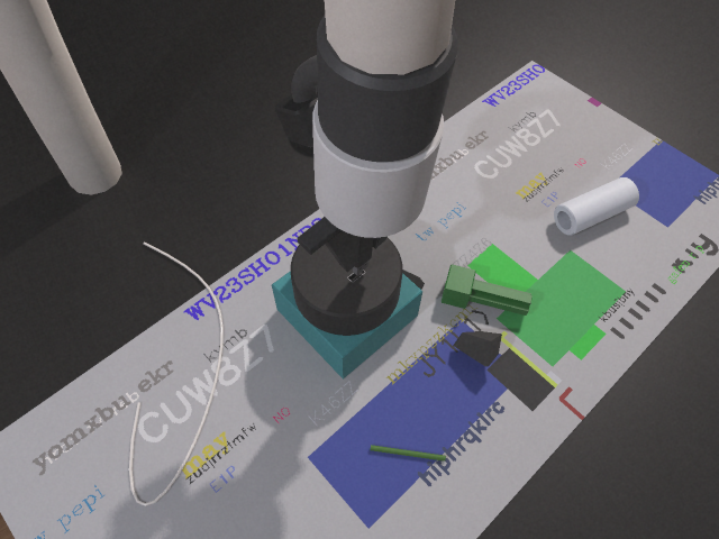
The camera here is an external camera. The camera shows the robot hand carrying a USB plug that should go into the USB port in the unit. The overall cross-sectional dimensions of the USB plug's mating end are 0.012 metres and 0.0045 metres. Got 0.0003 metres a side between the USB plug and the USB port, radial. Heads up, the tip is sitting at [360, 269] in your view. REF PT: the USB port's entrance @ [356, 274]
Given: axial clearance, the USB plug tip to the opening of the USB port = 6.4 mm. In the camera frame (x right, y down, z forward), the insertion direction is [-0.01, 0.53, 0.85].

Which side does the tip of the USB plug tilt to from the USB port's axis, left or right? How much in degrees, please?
left, 2°

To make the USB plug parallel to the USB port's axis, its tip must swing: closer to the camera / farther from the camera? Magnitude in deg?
farther, 1°
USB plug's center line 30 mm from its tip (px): [362, 244]
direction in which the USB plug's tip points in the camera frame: [-0.04, 0.55, 0.83]
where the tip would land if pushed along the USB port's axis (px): [360, 273]
